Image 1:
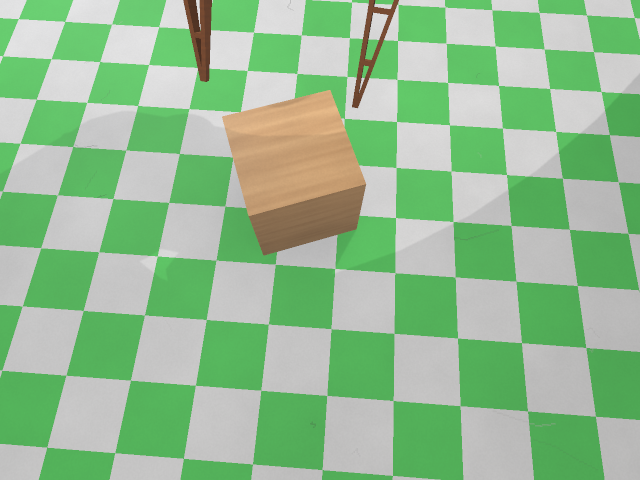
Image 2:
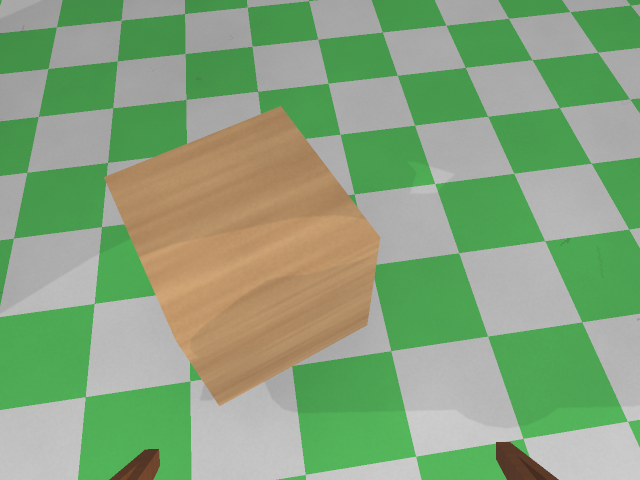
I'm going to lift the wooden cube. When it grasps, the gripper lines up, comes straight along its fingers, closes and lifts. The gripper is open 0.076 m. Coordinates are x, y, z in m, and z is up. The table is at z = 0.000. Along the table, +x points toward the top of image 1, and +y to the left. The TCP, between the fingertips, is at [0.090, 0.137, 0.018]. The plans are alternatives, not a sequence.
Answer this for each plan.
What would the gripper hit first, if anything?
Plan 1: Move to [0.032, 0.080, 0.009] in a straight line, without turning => The wooden cube
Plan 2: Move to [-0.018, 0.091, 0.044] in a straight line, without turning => The wooden cube
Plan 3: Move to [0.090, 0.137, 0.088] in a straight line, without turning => Nothing
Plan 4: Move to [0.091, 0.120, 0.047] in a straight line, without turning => Nothing
